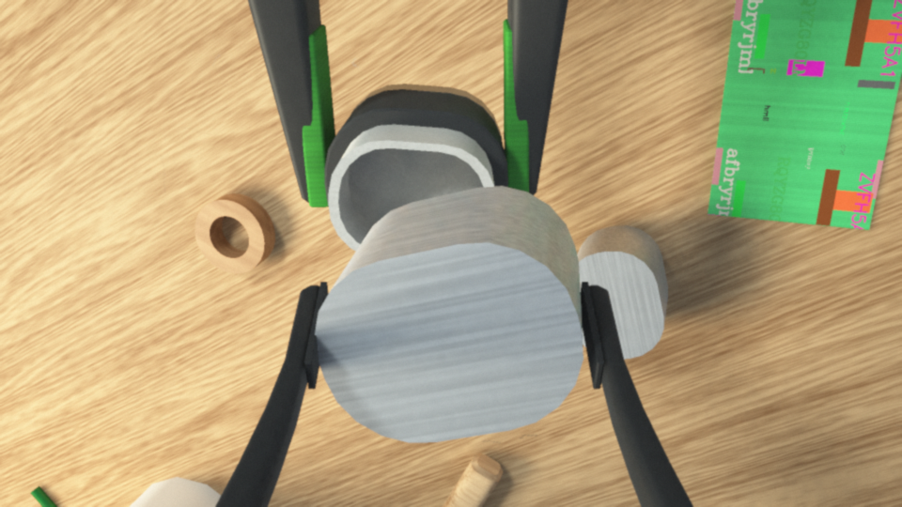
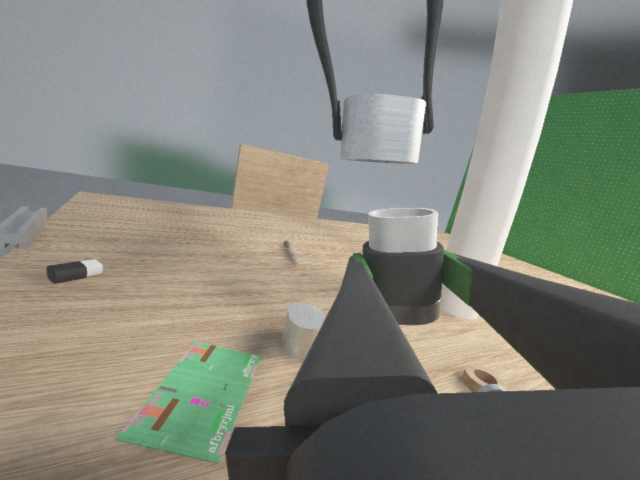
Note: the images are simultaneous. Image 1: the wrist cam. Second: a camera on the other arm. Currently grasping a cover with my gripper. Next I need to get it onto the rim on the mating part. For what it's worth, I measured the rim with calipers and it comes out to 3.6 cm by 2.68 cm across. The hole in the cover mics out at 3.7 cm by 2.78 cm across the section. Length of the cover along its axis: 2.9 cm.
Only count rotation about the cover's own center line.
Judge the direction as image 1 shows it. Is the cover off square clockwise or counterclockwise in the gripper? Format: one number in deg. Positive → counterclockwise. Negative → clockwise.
15
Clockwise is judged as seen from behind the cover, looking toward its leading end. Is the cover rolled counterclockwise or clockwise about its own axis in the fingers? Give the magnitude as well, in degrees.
15° counterclockwise
